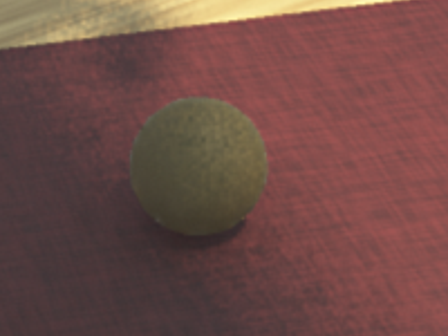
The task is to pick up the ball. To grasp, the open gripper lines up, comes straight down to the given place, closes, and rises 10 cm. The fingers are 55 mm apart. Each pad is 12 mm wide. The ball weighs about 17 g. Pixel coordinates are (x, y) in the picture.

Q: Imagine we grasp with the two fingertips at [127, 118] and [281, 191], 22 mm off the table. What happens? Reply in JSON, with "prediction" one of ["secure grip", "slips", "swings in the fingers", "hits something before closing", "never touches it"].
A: {"prediction": "secure grip"}
